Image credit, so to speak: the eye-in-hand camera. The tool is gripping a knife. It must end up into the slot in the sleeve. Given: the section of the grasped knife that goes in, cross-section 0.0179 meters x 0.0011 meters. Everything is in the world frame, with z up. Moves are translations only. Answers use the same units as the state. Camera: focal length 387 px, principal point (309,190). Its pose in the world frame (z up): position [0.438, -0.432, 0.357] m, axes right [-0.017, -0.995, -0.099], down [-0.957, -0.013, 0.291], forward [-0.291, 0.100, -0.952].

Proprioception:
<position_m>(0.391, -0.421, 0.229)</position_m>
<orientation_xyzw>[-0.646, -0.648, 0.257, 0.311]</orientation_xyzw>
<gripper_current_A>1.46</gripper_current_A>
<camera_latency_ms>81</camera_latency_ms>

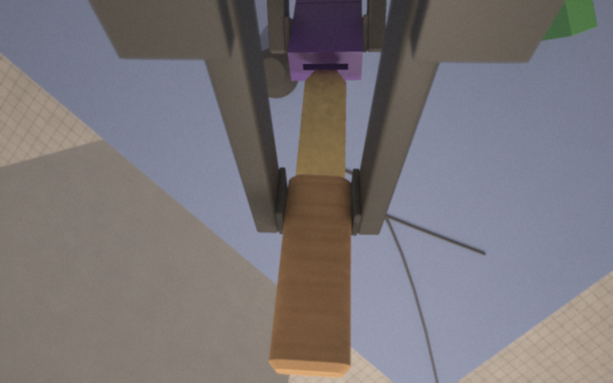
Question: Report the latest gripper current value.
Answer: 1.46 A

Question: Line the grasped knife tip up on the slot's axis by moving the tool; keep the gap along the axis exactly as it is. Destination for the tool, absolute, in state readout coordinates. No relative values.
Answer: (0.391, -0.421, 0.229)
